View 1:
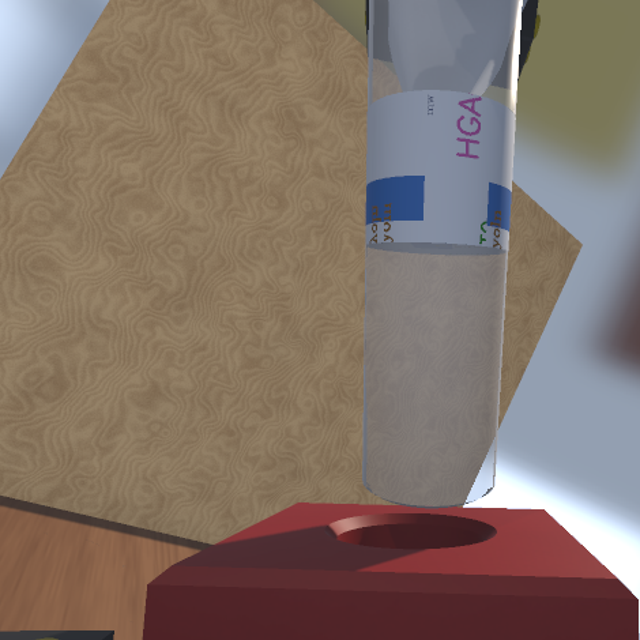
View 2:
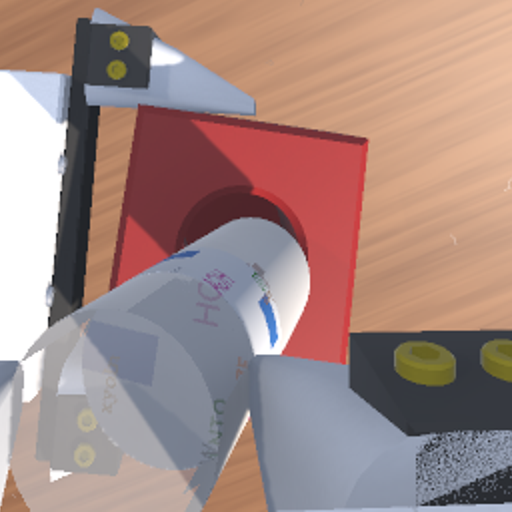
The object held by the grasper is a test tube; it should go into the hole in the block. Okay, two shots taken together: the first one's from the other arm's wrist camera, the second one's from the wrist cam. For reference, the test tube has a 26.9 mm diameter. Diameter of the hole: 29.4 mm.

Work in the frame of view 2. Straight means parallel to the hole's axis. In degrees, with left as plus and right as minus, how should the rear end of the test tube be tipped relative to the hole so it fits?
-15°

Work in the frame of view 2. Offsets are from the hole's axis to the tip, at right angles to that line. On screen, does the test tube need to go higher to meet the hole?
Yes

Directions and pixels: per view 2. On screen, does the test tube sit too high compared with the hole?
No

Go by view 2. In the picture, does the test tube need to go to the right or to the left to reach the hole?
It needs to go to the left.
